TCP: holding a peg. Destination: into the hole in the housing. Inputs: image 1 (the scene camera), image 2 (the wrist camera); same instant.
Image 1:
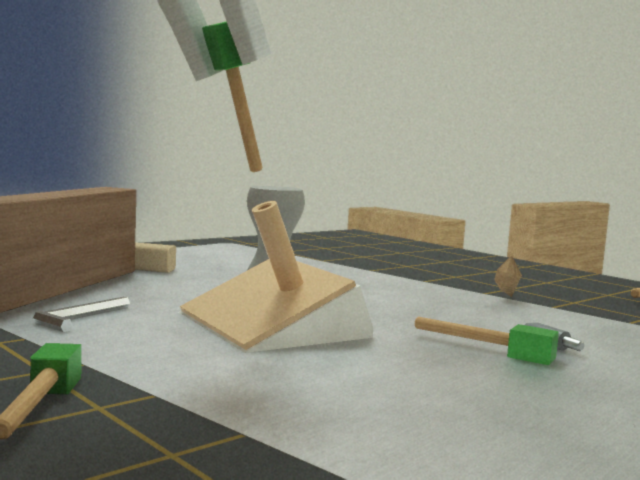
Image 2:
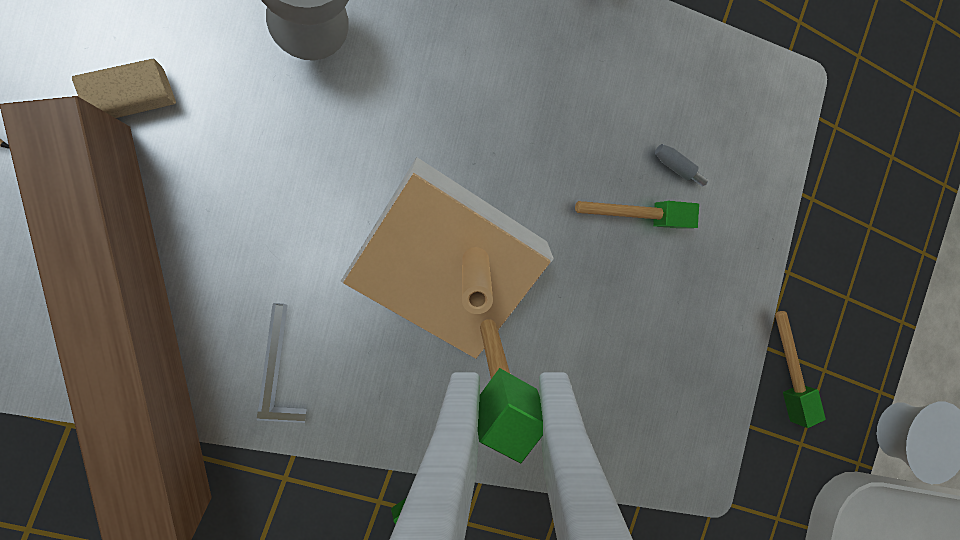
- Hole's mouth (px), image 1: (264, 206)
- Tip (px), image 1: (256, 170)
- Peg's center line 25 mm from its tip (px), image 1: (245, 122)
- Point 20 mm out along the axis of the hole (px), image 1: (251, 170)
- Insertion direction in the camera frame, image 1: [0.29, 0.89, 0.34]
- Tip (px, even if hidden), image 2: (488, 326)
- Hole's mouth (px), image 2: (477, 300)
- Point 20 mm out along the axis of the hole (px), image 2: (478, 322)
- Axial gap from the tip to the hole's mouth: 20 mm
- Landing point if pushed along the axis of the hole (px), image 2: (486, 303)
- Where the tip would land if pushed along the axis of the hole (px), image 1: (269, 206)

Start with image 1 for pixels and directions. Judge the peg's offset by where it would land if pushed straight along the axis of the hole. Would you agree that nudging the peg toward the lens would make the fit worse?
Yes

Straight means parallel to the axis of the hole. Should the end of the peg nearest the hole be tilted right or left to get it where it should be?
right

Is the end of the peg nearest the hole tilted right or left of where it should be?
left

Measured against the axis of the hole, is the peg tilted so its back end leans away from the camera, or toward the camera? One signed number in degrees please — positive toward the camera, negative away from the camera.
-2

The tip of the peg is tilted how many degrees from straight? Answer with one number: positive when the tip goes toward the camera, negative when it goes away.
+2°
